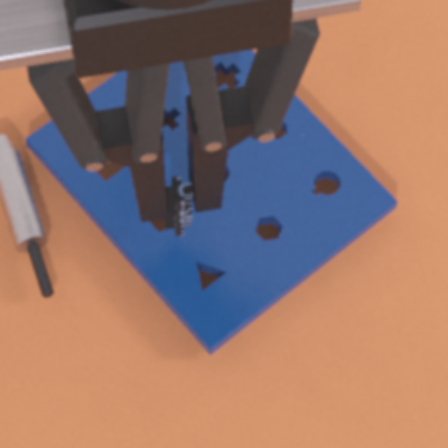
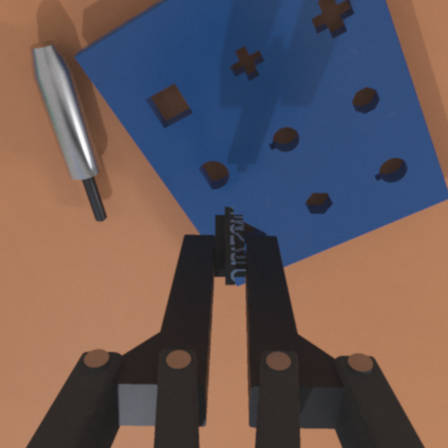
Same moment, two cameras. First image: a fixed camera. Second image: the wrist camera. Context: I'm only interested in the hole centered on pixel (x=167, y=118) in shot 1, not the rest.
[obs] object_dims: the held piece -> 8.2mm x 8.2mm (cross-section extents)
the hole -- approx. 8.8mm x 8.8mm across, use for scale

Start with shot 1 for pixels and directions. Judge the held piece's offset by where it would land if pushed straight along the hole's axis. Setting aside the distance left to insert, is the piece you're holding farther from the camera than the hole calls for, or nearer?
Nearer
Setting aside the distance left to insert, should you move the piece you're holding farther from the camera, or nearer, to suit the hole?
Farther
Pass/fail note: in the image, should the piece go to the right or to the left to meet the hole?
To the left
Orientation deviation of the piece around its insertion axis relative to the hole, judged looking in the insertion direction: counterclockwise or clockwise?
clockwise
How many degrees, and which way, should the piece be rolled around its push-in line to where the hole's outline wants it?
29° counterclockwise.
